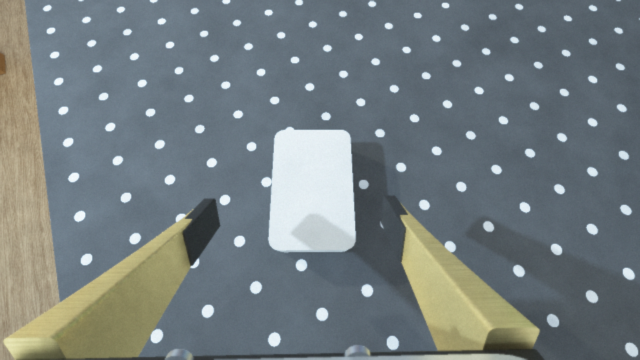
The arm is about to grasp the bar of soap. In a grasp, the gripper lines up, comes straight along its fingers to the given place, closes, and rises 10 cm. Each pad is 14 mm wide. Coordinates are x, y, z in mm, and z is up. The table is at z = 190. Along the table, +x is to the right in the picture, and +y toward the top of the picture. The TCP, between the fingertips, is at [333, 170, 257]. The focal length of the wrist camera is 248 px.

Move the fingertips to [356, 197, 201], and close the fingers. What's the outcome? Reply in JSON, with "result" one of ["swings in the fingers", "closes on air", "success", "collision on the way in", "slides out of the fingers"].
{"result": "collision on the way in"}
